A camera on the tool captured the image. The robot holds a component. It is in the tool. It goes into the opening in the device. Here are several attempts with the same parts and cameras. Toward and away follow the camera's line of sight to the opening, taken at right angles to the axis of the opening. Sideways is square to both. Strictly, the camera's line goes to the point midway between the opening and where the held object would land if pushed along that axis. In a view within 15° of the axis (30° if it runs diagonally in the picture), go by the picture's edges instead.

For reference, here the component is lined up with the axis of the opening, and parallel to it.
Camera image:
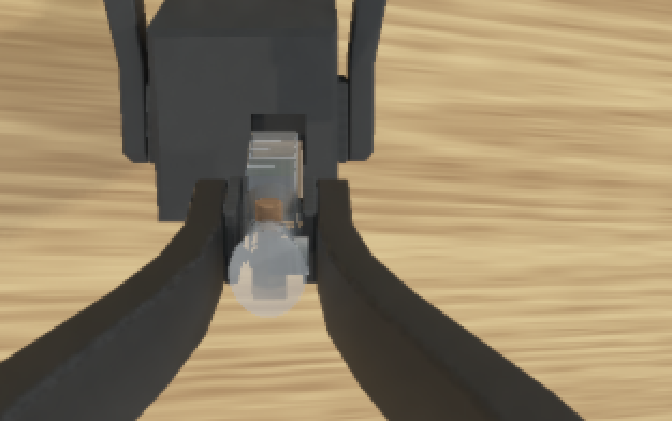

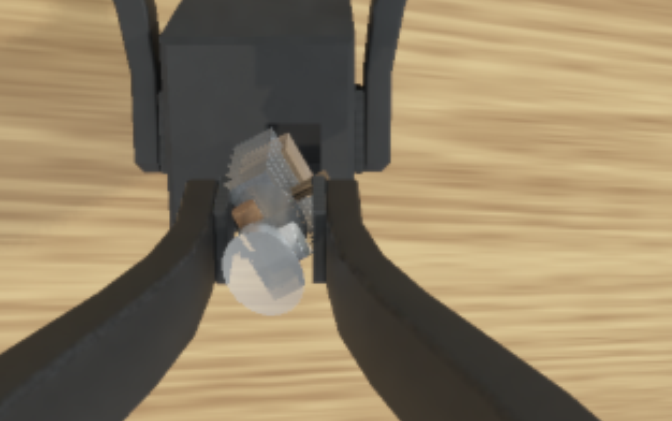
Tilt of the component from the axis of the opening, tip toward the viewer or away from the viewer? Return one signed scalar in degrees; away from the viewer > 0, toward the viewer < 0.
0

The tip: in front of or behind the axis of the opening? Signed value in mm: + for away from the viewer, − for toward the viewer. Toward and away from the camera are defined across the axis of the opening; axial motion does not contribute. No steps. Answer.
-0.2

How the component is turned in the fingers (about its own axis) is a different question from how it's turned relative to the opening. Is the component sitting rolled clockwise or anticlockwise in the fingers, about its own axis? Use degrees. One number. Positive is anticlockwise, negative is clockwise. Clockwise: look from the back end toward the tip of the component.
29

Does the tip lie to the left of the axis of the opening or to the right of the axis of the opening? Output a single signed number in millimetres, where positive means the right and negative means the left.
-2.4

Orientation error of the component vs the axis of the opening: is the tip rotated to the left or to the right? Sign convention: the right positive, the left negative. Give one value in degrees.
1

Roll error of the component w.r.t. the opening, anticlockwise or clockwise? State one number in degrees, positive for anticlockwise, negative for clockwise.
29

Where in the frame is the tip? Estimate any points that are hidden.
[278, 165]

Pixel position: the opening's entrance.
[293, 150]

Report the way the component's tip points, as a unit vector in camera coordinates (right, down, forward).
[0.03, -0.38, 0.92]

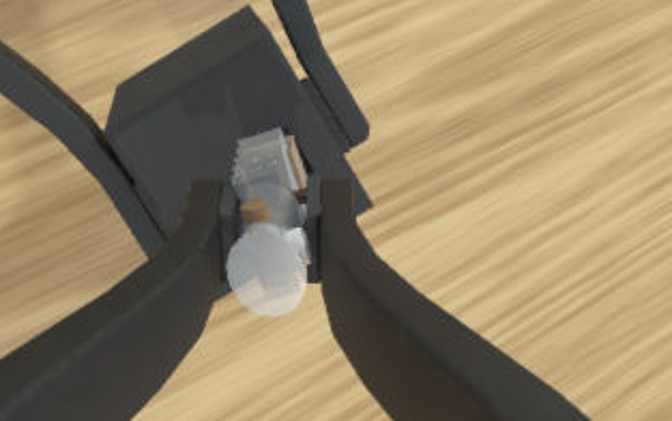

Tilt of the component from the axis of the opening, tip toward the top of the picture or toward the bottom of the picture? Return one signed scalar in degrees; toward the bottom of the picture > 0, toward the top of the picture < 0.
-6

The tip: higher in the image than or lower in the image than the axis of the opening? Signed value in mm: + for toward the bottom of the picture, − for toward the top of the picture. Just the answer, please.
-1.2

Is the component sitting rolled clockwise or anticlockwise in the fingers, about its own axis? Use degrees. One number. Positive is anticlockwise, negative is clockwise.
18

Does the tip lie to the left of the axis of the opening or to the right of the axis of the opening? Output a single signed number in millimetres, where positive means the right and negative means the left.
-0.8

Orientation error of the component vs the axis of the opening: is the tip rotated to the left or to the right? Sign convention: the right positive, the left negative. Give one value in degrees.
7

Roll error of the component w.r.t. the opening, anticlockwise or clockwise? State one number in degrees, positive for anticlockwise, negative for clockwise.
-12

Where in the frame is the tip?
[275, 165]

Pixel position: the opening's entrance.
[277, 163]

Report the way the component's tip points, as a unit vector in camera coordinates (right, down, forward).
[0.01, -0.38, 0.92]

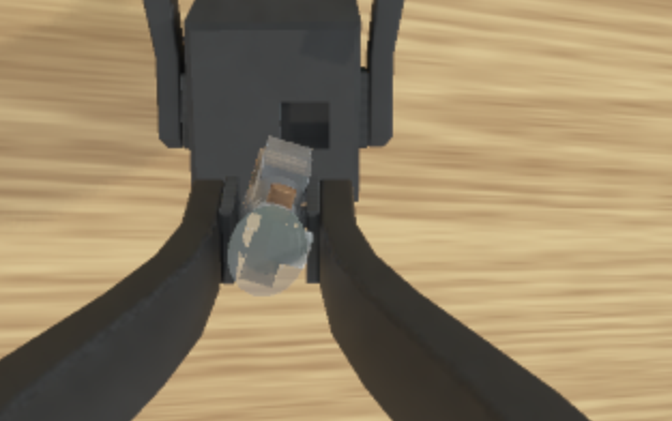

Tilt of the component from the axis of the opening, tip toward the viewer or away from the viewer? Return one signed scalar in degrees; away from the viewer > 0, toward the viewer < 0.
8

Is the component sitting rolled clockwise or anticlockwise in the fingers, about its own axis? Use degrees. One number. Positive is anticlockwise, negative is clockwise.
-17

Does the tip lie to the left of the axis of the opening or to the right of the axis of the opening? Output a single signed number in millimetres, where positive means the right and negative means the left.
-4.3

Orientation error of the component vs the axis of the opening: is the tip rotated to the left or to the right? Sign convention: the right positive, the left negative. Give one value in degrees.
1

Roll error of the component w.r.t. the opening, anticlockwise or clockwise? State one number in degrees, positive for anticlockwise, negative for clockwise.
-17

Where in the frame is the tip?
[278, 179]

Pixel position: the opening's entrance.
[304, 125]

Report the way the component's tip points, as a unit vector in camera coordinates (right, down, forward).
[0.02, -0.26, 0.96]

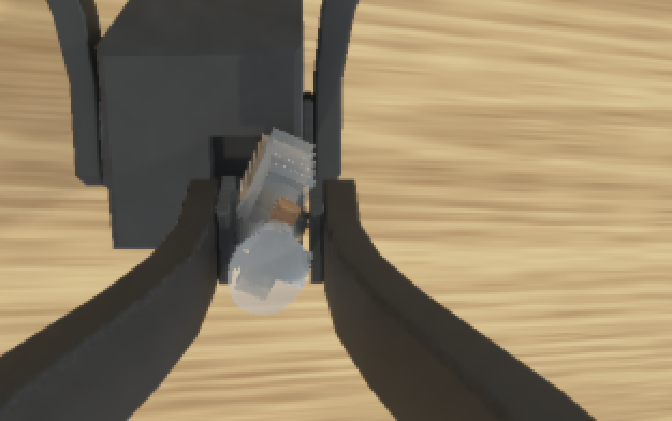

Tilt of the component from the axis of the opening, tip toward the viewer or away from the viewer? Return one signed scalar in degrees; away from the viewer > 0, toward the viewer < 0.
2

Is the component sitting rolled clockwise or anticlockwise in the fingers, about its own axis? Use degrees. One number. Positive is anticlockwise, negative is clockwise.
-24

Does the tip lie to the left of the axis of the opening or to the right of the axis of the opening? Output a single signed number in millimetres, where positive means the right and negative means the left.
6.2

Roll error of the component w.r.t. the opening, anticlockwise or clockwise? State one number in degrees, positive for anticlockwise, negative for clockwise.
-24

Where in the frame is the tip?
[276, 165]

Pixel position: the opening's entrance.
[238, 163]

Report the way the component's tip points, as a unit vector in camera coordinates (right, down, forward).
[0.01, -0.38, 0.93]

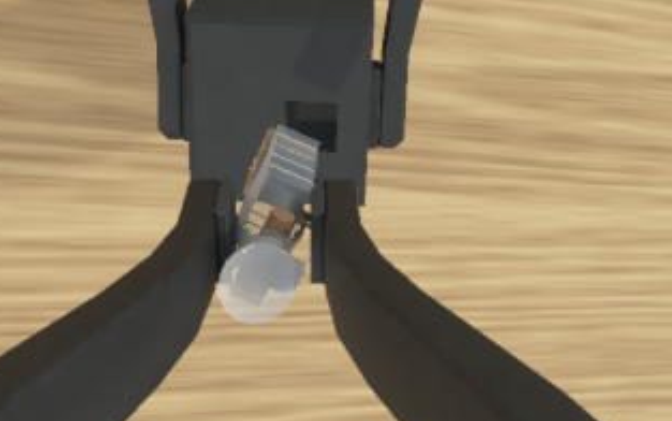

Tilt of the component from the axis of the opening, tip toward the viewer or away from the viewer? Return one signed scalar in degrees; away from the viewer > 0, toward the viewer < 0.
1

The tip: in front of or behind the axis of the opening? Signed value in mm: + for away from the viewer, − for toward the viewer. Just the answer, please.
-1.1

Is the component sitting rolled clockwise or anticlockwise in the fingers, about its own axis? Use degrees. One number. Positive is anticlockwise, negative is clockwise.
-24

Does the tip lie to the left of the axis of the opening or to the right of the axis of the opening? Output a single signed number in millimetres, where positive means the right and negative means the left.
-3.8

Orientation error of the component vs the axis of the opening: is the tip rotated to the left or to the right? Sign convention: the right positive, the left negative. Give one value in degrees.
1

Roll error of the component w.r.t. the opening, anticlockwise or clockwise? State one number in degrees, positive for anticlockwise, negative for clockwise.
-23

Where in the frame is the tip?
[283, 158]

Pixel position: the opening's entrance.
[310, 126]

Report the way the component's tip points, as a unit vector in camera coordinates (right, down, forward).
[0.07, -0.44, 0.90]

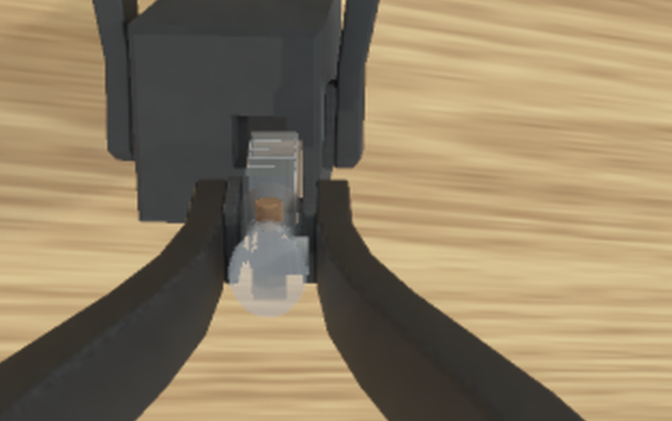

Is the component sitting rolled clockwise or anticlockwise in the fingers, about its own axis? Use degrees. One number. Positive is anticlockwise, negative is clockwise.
0

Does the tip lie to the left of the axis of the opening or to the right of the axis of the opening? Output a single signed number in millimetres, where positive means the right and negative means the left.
4.1

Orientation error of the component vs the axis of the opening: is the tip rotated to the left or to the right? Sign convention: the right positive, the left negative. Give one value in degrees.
-5

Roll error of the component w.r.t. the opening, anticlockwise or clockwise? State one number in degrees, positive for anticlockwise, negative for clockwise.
1

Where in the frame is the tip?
[276, 165]

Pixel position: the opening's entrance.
[259, 142]

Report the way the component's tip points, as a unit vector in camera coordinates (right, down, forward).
[0.01, -0.38, 0.92]
